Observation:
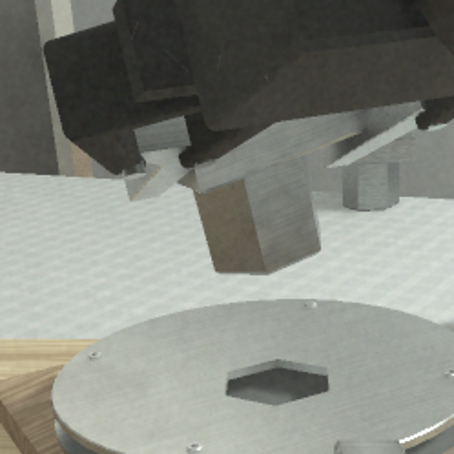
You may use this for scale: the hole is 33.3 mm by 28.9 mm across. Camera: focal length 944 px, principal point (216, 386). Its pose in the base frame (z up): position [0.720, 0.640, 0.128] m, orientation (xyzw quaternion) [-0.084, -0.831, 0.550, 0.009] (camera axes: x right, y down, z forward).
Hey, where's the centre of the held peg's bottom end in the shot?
(269, 253)
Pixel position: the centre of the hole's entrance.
(276, 381)
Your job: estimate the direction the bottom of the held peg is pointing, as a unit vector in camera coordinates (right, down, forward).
[0.25, 0.86, 0.46]
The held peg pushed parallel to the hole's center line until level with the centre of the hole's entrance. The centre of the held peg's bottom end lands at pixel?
(277, 383)
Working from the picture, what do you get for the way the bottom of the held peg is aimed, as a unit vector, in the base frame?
[-0.18, -0.05, -0.98]
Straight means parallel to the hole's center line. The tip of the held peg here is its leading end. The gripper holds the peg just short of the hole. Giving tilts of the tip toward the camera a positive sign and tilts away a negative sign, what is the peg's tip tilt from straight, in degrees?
-5°
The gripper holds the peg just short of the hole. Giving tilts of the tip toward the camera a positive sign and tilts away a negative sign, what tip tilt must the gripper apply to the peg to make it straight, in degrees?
+5°
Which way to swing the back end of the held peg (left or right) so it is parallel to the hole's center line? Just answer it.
right
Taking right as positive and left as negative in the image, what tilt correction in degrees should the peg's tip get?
-10°
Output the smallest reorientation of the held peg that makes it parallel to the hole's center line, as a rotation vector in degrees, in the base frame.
[3, -11, 0]
